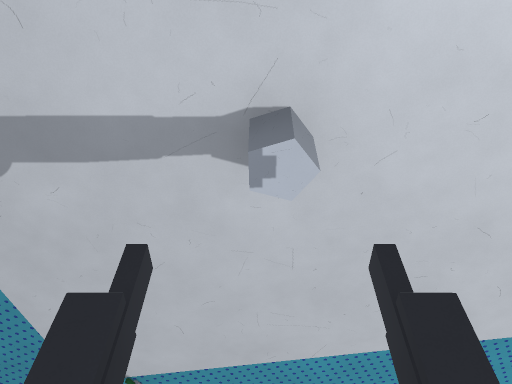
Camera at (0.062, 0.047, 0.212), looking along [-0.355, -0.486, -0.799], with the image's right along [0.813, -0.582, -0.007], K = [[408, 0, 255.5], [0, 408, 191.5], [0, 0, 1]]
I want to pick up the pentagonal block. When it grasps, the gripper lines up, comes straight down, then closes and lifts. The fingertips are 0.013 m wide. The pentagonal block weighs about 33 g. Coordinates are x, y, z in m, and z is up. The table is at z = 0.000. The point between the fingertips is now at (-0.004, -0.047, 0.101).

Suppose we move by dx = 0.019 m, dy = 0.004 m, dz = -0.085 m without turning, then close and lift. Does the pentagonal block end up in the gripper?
Yes.

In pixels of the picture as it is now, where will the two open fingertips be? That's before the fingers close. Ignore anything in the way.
(205, 120) and (365, 120)

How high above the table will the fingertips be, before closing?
0.015 m
